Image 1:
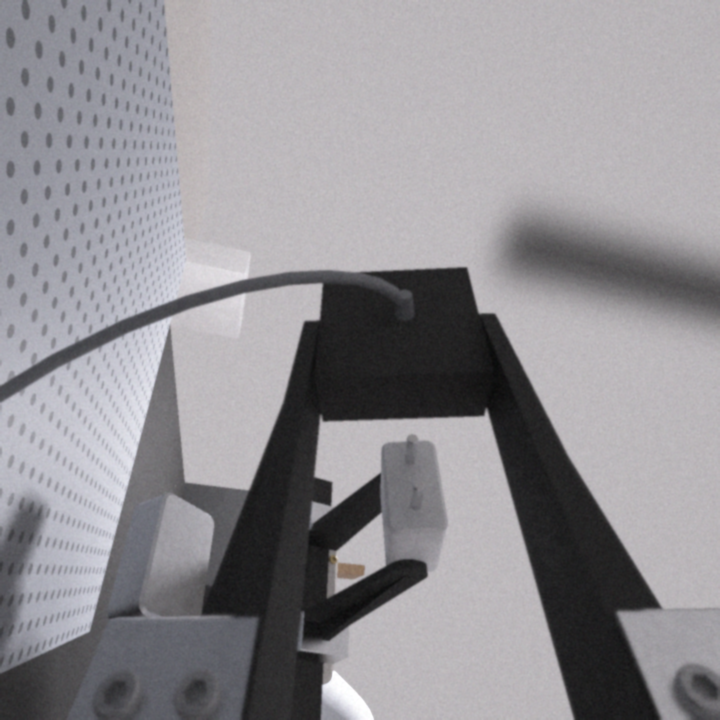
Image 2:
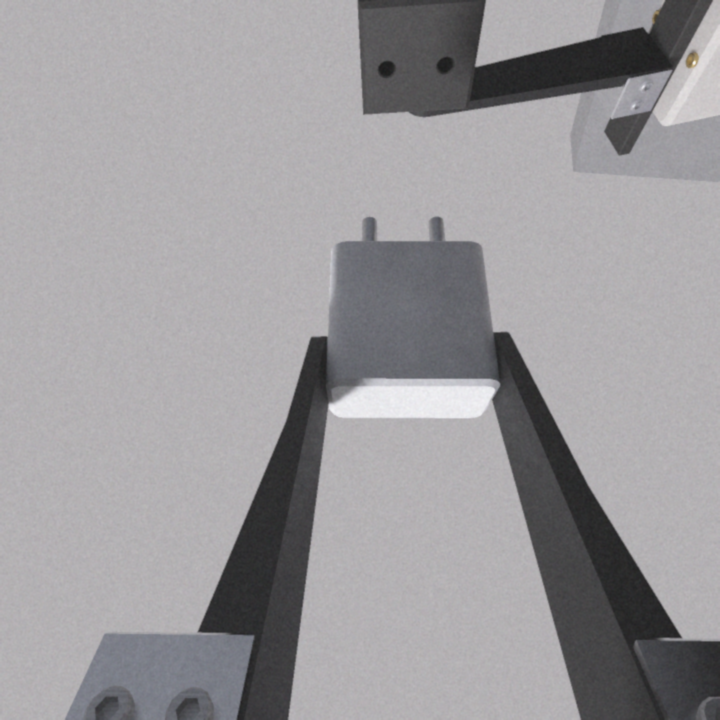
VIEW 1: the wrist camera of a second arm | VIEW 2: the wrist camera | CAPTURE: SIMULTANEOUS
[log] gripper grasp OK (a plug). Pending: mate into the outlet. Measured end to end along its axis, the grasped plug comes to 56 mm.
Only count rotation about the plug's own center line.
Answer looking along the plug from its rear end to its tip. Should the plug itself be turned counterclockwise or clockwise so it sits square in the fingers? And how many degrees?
Counterclockwise, 3°
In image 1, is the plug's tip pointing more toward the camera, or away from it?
Toward
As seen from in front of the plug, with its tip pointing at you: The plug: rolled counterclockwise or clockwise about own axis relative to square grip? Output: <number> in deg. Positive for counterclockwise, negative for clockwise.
+3
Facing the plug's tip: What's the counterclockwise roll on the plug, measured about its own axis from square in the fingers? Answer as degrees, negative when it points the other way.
+3
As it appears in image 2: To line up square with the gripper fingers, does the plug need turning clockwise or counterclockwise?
Counterclockwise
